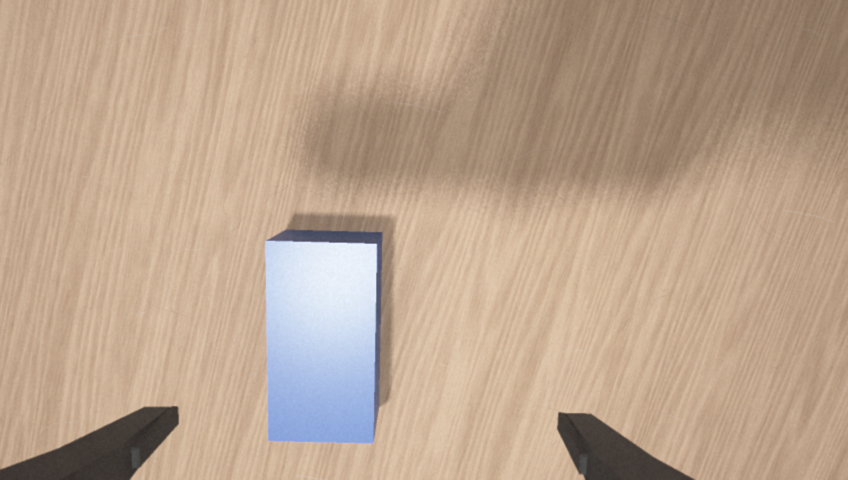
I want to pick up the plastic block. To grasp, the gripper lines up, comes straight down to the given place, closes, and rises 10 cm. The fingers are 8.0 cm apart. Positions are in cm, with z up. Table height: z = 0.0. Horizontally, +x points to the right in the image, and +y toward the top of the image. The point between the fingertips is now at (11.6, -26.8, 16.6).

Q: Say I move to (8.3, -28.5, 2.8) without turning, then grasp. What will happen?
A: It's held firmly, and lifts cleanly.

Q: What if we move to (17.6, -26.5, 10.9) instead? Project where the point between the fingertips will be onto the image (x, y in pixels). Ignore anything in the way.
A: (578, 323)

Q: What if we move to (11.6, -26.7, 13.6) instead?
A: (379, 363)
